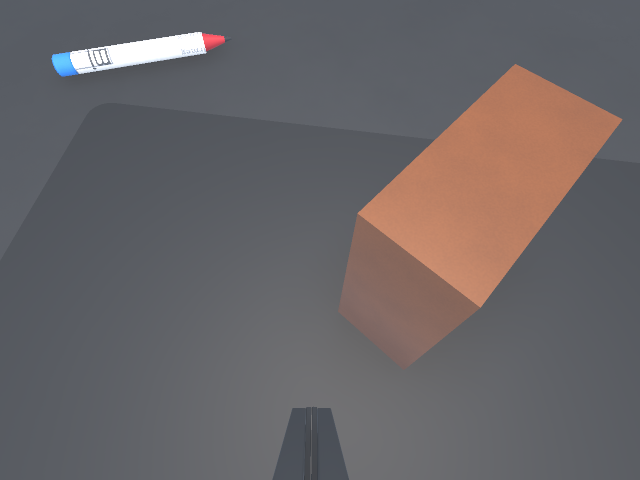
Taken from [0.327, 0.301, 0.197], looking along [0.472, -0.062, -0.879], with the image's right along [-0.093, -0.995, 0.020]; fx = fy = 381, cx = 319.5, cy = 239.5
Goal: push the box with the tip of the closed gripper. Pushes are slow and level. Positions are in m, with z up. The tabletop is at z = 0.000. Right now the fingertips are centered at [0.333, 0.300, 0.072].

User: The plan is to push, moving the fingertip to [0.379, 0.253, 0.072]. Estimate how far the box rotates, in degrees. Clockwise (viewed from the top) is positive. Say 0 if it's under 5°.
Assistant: 0
